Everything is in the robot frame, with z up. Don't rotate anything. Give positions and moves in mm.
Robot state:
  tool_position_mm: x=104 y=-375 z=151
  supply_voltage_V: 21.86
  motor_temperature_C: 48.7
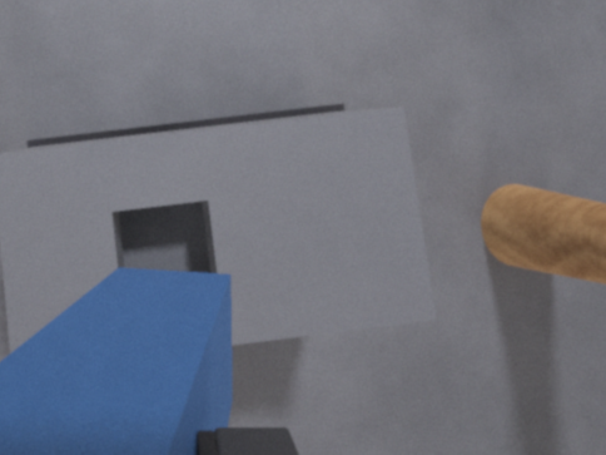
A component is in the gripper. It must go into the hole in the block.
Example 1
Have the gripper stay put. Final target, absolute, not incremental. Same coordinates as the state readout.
x=104 y=-375 z=151
